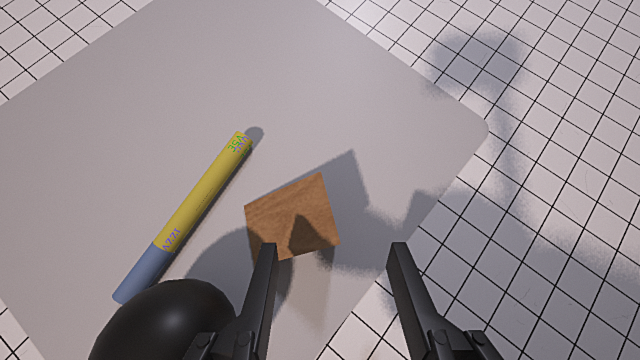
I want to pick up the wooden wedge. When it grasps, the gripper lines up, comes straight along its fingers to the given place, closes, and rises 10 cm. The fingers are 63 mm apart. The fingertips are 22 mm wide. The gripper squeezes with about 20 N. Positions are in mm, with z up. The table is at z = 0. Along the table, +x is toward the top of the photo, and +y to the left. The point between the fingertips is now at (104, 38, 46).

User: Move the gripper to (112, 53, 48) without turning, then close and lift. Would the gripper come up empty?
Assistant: Yes.

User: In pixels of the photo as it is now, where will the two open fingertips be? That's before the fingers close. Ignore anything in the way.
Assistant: (250, 240) and (361, 239)

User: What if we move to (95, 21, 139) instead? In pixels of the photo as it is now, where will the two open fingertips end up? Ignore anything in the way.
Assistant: (288, 317) and (603, 314)

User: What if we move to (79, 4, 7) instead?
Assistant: (333, 291) and (422, 291)
